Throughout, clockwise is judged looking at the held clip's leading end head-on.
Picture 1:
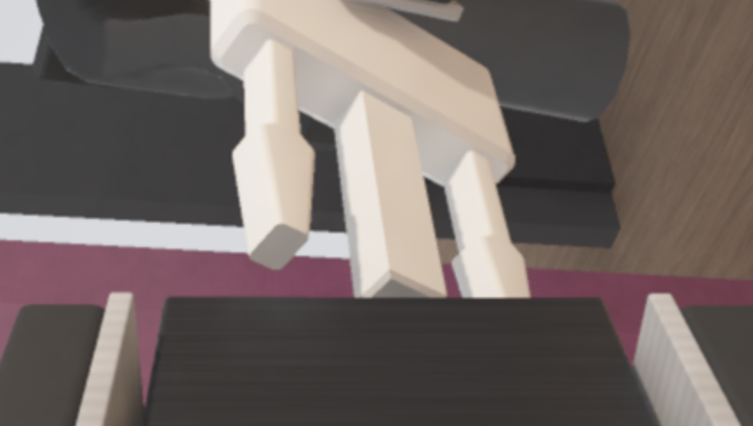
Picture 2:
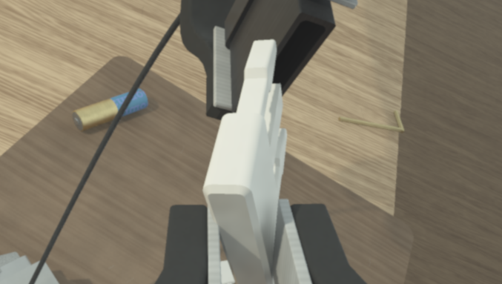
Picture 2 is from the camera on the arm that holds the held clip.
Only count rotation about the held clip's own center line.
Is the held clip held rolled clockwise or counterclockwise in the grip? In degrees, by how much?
Clockwise, 13°
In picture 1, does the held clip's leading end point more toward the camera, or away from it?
Toward
